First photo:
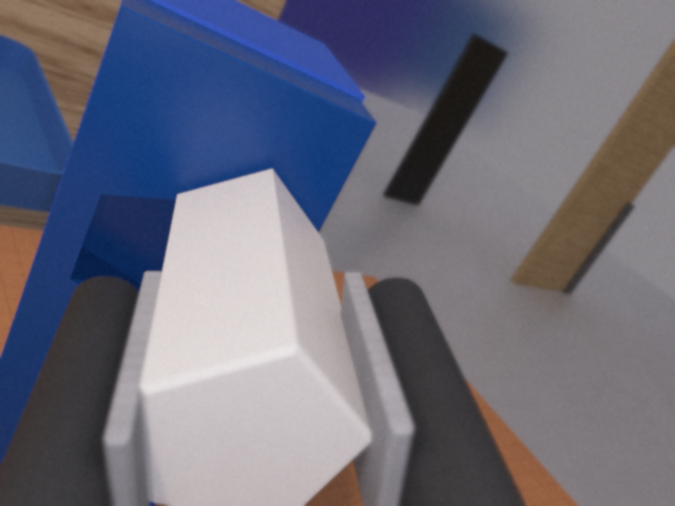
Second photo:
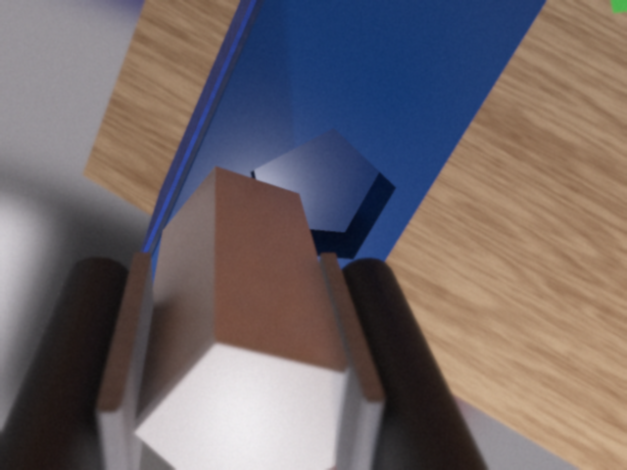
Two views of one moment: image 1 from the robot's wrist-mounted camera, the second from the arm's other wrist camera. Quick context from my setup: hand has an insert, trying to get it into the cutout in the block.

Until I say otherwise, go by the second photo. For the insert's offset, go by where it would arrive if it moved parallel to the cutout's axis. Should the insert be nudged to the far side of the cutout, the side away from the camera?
No

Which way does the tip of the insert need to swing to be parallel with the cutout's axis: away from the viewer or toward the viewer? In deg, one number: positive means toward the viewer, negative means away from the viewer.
-1

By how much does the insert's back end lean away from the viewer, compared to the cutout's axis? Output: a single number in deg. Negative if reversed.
+1

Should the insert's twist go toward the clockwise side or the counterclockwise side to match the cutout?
clockwise

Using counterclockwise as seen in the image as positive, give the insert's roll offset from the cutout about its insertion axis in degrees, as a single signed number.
22

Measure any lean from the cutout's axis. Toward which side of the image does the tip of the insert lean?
Left

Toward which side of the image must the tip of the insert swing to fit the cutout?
Right
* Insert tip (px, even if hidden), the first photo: (244, 237)
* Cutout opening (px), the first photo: (153, 260)
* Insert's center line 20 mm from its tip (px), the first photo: (246, 302)
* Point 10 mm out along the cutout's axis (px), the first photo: (149, 291)
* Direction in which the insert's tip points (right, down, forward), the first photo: [-0.14, -0.47, 0.87]
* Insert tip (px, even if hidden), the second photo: (237, 229)
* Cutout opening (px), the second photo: (320, 201)
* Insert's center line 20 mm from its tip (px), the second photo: (241, 290)
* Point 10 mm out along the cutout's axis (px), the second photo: (327, 226)
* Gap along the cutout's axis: 1.9 mm
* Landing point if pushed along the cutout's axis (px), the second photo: (237, 225)
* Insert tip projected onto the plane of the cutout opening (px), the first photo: (244, 232)

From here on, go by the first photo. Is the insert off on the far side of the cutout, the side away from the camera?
No
